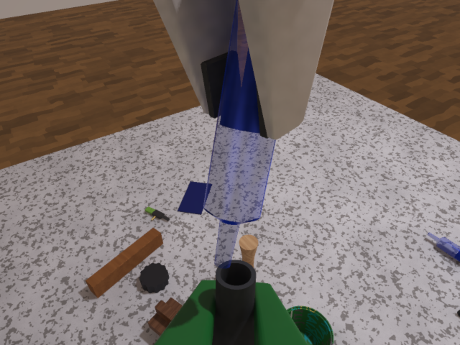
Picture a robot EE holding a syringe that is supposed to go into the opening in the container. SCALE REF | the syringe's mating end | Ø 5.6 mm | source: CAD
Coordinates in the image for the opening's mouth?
[235, 273]
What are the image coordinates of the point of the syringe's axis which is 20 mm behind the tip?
[234, 197]
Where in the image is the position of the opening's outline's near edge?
[235, 285]
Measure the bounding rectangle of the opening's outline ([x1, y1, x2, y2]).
[220, 262, 251, 285]
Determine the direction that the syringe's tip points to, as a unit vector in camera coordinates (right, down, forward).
[-0.16, 0.96, 0.23]
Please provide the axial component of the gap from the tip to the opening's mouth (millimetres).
7.9
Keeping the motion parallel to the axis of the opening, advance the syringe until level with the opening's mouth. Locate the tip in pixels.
[222, 284]
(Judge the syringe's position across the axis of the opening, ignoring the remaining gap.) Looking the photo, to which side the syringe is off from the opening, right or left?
Left
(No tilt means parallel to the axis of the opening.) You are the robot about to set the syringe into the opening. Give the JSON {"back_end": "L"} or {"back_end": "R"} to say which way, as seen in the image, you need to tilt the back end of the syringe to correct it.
{"back_end": "L"}
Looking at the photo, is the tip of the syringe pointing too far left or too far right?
It's pointing too far left.
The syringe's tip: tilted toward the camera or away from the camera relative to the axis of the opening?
Toward
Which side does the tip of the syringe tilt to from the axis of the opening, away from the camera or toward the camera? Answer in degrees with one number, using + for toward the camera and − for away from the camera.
14
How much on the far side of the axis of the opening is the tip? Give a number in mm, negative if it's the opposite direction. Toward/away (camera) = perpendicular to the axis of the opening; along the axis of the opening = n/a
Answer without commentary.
-4.5
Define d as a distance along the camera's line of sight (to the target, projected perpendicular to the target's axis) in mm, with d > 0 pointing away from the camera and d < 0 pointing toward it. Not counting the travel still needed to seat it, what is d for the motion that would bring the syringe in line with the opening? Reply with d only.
4.5
